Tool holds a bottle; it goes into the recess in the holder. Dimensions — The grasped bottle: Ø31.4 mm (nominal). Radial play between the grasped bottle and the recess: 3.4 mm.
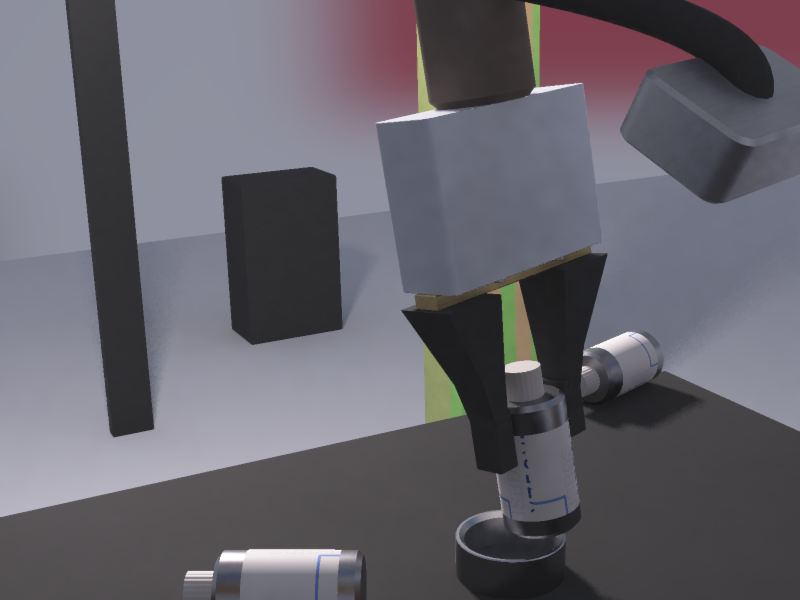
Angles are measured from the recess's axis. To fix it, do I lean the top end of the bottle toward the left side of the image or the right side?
Right side

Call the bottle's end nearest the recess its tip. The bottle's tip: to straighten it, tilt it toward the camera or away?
Away, by 3°.

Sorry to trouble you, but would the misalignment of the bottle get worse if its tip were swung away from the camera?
No

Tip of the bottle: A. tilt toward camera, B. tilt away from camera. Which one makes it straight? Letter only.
B

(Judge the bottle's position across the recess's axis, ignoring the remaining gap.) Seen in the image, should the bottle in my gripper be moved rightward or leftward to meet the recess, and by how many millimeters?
Leftward, 13.2 mm

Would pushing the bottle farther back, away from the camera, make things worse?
No

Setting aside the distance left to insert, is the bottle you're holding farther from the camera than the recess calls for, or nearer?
Nearer
